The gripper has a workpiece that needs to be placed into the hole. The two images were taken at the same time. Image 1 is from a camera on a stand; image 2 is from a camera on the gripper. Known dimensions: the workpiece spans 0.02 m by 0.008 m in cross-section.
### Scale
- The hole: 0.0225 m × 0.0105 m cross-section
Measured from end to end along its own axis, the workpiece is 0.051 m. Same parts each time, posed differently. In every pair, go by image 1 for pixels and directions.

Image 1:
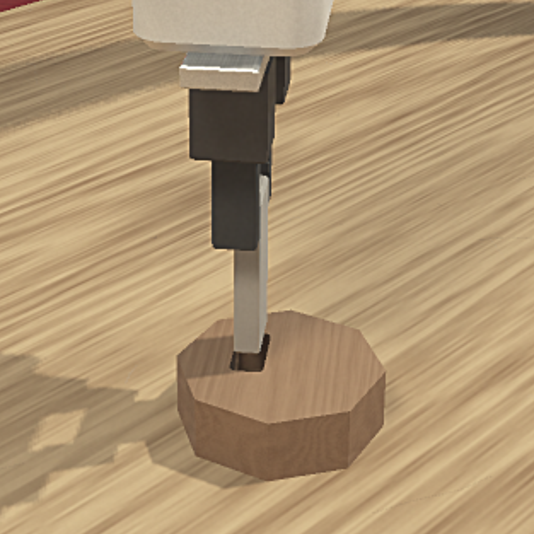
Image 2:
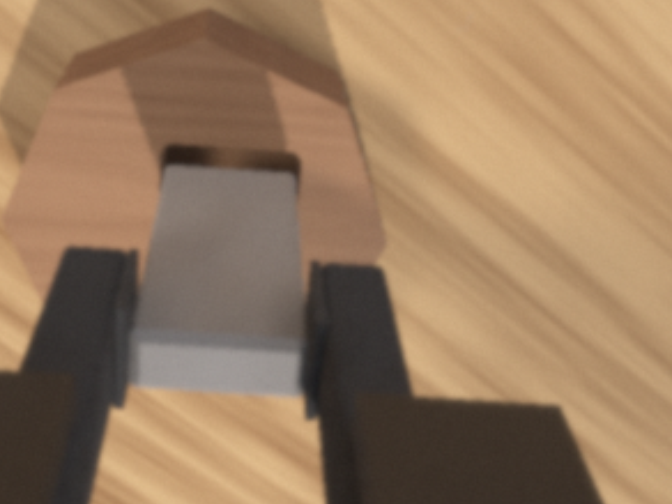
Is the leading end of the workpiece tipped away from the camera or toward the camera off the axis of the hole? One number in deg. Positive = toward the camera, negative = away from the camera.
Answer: 0

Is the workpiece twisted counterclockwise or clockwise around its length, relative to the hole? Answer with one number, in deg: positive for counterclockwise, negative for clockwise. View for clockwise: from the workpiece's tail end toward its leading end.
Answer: 0

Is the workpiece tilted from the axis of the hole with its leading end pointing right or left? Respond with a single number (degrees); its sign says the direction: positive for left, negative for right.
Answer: 0

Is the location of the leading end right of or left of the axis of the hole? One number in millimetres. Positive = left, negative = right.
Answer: 0.0
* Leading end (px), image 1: (250, 338)
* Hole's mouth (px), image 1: (250, 351)
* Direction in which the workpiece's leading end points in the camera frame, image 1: [-0.01, 0.92, 0.39]

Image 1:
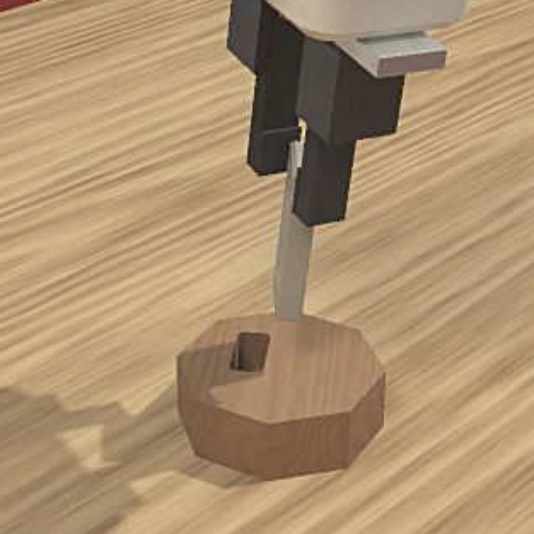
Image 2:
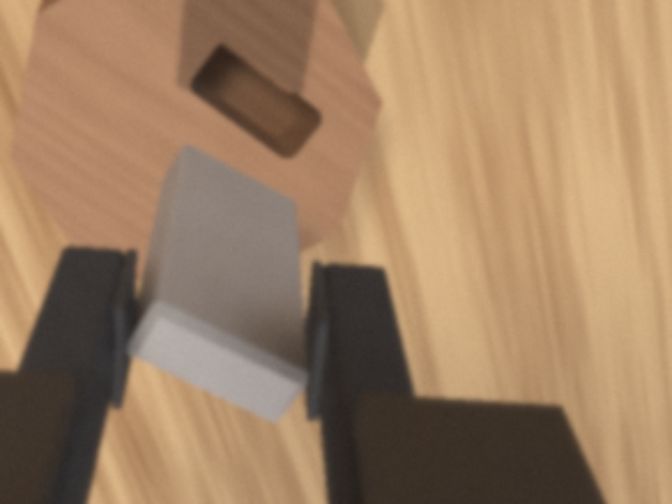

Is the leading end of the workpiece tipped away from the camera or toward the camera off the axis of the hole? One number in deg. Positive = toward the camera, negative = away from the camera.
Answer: -5

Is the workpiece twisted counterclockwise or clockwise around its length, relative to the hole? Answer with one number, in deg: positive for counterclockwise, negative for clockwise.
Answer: 9

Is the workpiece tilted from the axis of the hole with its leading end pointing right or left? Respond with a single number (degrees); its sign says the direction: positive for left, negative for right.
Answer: 5

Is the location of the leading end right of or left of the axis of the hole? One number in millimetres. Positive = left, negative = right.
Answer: -10.8
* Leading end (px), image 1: (286, 303)
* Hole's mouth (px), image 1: (250, 351)
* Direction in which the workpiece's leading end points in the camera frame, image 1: [-0.10, 0.88, 0.46]
